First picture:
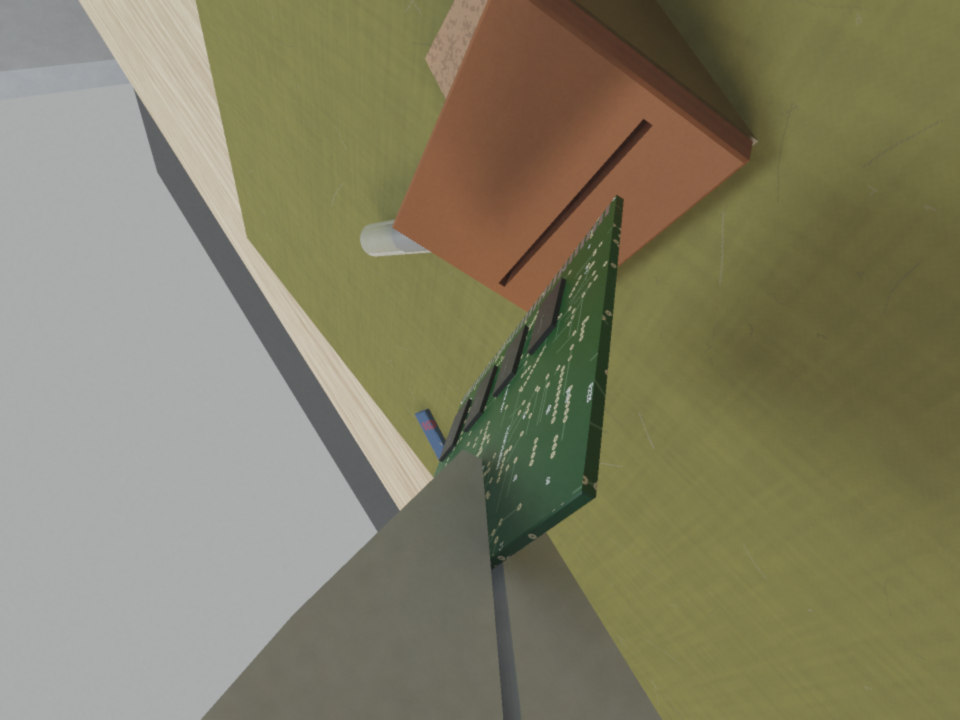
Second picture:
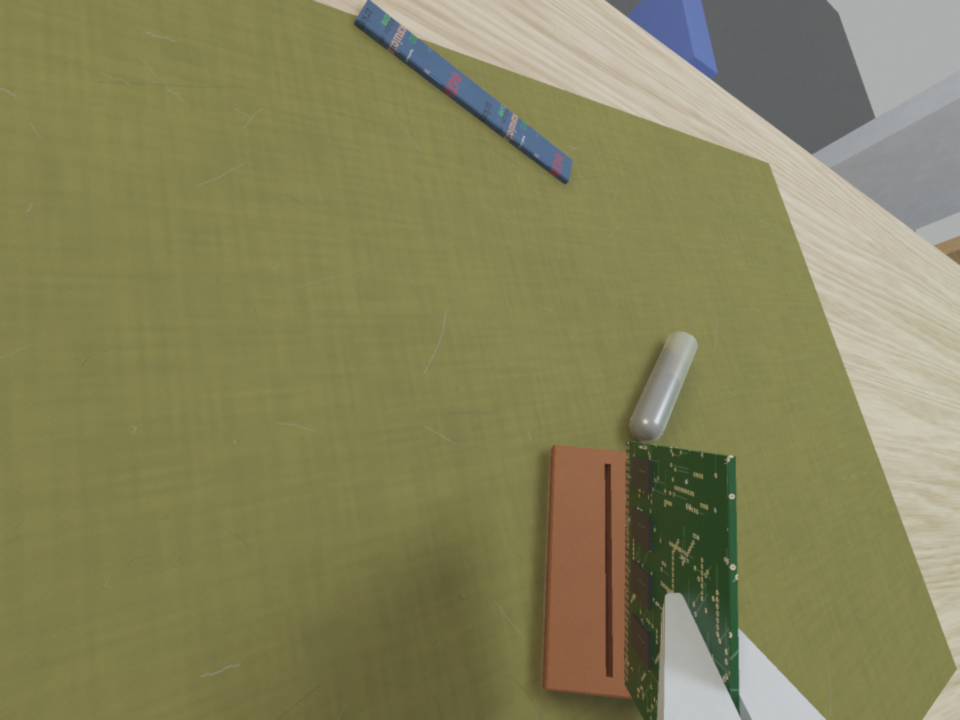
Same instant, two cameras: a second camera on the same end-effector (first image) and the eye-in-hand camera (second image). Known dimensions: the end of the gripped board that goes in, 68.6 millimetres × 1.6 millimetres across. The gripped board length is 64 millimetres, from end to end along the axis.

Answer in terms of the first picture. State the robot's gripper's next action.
Swing the gripped board's back end 4° to the left and 17° further from the camera, pivoting on its leading end. Twist it 3° clockwise, as seen from its back end. Shift the gripped board 2 mm to the left. Then guide it straight in.
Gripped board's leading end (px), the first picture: (527,317)
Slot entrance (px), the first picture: (558,222)
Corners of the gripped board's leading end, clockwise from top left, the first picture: (612,199), (619,204), (470,397), (464,394)
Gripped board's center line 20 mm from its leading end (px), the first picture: (509,378)
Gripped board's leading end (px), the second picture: (627,558)
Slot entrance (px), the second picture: (608,562)
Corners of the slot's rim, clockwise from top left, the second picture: (604,465), (610,465), (613,675), (605,674)
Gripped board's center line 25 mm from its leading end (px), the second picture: (656,586)
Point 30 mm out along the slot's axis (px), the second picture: (634,558)
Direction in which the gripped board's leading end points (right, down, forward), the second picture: [0.00, 0.11, 0.99]
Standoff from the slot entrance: 31 mm
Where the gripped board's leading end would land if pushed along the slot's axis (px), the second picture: (601,562)
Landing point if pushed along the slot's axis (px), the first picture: (566,226)
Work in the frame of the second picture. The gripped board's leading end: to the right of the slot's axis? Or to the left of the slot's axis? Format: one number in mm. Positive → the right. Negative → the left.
-2
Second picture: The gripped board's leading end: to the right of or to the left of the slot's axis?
Left
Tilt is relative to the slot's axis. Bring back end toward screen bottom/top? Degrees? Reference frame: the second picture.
Toward screen top, 17°
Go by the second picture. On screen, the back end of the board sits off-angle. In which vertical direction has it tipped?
Down
